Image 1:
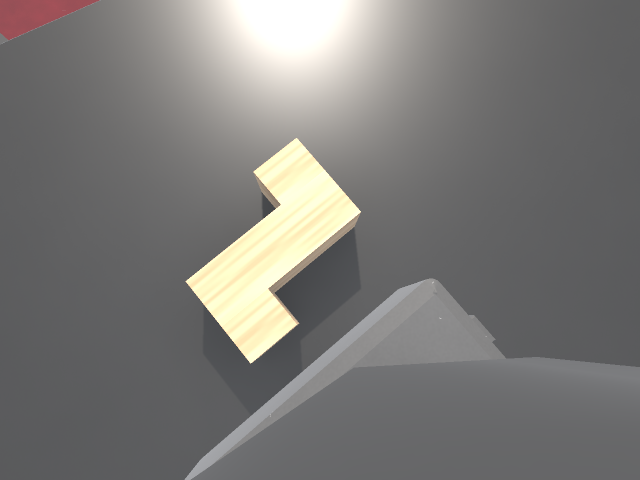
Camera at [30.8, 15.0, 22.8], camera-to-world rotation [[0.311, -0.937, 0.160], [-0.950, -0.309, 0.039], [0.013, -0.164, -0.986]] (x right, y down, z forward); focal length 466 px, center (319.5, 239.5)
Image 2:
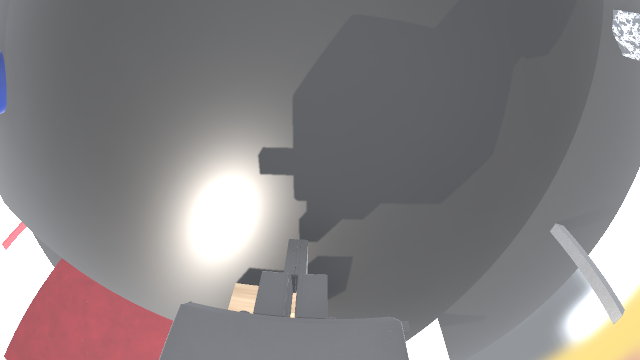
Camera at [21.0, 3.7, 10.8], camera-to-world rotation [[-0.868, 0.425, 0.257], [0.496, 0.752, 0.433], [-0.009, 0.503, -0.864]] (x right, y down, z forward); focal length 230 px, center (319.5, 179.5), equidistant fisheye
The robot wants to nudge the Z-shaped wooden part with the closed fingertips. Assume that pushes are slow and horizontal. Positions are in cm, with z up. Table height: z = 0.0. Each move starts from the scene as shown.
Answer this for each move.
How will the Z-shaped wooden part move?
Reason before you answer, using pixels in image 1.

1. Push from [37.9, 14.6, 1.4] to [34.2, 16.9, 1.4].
Center of mass: [277, 251]
Path: [369, 177] to [299, 235]
The line of the push goes through the center of mass.
That leaves almost no lever to turn it.
Answer: It slides along with almost no turn.

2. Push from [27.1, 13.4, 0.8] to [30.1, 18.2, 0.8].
Center of mass: [277, 251]
Path: [323, 410] to [243, 310]
Looking along the push, its line passes 2.9 cm left of the center of mass.
Pushing on the left turns it clockwise.
Answer: It slides, and turns clockwise by about 20° (seen from above).

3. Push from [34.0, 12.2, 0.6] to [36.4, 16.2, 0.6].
Center of mass: [277, 251]
Path: [390, 272] to [328, 200]
Looking along the push, its line passes 3.5 cm right of the center of mass.
Pushing on the right turns it counterclockwise.
Answer: It slides, and turns counterclockwise by about 30° (seen from above).
